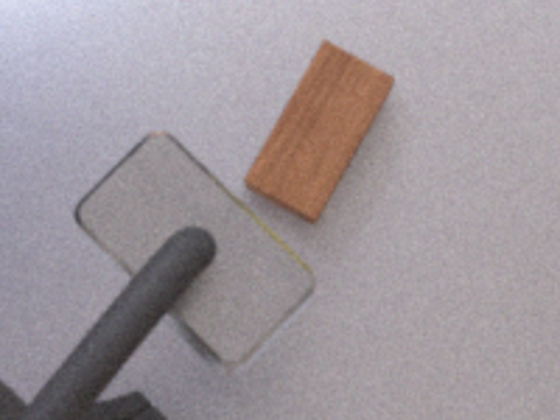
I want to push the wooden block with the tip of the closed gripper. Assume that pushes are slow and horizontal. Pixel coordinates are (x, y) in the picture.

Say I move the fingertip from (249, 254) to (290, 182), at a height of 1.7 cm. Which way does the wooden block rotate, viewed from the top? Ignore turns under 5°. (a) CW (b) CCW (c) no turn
c
